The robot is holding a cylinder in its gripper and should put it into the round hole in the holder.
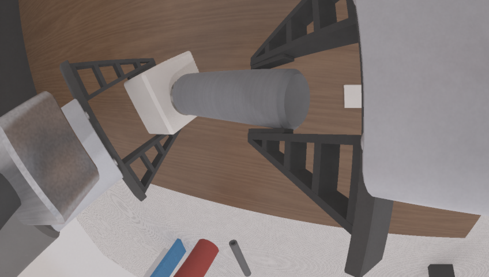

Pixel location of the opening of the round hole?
(186, 96)
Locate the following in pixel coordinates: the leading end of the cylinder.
(188, 94)
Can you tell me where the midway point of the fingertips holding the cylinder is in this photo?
(254, 99)
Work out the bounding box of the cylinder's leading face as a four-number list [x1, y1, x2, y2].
[173, 76, 201, 110]
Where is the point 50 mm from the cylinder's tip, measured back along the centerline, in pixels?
(250, 96)
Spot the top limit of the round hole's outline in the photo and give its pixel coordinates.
(183, 77)
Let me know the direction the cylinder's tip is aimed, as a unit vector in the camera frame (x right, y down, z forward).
[-0.75, -0.17, 0.64]
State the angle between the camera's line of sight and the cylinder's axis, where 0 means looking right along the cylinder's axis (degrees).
34°
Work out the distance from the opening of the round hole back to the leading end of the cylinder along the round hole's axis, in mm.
11.6 mm
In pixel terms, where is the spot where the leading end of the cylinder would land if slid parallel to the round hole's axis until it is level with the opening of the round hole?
(178, 96)
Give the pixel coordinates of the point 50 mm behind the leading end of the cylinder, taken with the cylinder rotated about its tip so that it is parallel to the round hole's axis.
(252, 83)
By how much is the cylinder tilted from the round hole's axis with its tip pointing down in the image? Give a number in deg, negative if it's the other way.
-7
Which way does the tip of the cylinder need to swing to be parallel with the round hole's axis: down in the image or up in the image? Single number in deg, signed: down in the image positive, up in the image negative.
+7
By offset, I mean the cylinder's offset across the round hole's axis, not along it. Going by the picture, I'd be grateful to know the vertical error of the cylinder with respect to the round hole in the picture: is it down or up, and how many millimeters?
Up, 1.1 mm
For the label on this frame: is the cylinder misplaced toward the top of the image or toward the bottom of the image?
Top
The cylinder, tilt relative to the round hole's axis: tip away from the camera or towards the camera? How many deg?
Away, 3°
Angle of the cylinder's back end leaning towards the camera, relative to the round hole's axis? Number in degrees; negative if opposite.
+3
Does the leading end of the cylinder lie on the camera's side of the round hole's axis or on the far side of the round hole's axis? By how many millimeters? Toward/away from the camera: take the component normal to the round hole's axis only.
Camera's side, 6.7 mm
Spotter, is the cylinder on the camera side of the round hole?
Yes
